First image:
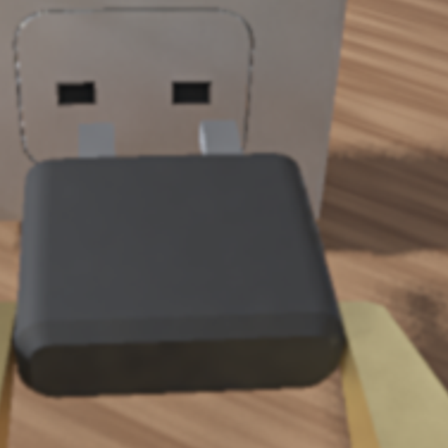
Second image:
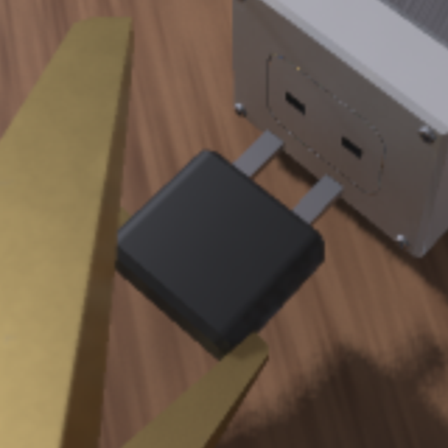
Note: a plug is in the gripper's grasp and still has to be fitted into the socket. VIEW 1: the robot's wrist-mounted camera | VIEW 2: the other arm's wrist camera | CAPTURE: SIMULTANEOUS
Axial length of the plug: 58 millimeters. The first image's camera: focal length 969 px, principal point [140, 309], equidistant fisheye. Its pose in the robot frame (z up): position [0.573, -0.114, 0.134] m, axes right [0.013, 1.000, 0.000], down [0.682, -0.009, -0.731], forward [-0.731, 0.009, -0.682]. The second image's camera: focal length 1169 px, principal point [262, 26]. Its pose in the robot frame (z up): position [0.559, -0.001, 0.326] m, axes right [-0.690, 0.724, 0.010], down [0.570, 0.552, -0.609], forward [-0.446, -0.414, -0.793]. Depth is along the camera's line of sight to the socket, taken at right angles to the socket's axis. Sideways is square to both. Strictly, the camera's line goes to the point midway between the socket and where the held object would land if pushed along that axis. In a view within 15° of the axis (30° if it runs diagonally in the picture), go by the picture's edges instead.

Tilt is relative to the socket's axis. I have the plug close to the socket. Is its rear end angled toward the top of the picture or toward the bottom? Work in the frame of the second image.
Bottom
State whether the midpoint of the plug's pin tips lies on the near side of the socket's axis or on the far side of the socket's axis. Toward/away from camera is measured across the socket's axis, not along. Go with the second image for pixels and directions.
near side
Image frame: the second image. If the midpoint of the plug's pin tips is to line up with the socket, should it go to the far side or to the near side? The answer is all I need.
far side
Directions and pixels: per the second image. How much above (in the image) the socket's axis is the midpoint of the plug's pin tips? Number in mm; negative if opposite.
-4
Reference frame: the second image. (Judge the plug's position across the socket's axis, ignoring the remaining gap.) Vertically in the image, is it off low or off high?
Low
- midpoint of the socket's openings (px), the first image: [133, 92]
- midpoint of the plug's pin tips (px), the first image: [157, 129]
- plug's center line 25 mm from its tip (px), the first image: [166, 215]
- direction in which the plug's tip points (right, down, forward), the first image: [-0.05, -0.70, 0.71]
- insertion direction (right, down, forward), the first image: [-0.01, -0.68, 0.73]
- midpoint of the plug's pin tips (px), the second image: [305, 160]
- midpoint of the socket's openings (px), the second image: [323, 125]
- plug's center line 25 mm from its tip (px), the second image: [246, 220]
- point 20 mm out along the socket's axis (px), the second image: [275, 168]
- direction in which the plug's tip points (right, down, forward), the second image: [0.66, -0.61, 0.44]
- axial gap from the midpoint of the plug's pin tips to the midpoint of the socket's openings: 12 mm
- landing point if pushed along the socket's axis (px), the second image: [333, 134]
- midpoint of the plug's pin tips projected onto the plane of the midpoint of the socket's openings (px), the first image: [155, 95]
